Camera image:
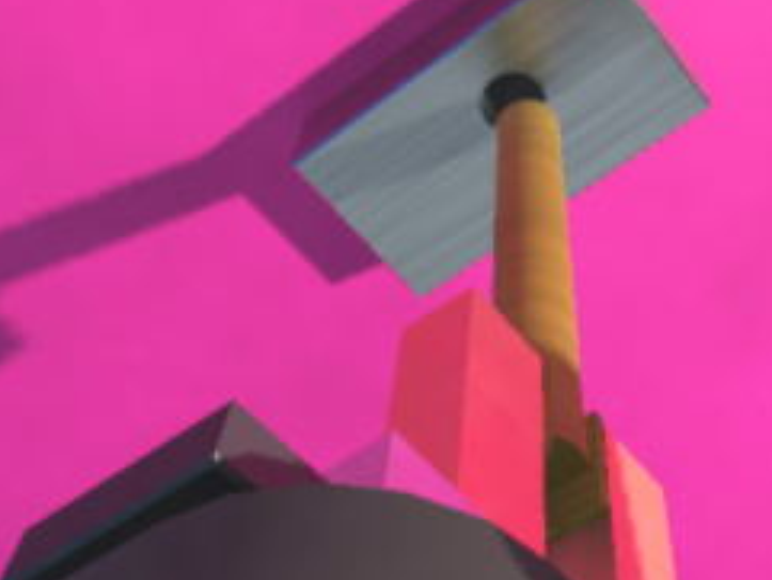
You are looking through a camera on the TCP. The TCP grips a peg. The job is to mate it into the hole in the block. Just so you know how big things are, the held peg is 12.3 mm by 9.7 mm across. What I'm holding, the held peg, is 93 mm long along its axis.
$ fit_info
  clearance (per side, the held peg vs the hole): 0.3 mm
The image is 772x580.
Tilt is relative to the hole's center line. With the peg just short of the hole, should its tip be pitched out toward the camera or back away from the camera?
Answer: Back away from the camera

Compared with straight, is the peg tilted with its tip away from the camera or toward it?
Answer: It's tilted with its tip toward the camera.

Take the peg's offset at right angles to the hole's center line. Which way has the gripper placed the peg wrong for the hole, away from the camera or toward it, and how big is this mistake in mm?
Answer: Away from the camera, 2 mm.

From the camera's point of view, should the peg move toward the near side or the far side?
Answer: Toward the near side.

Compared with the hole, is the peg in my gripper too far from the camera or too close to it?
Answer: It's too far from the camera.

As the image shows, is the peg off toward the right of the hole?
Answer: Yes

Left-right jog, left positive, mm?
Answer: 2 mm

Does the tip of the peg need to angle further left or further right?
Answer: Further left
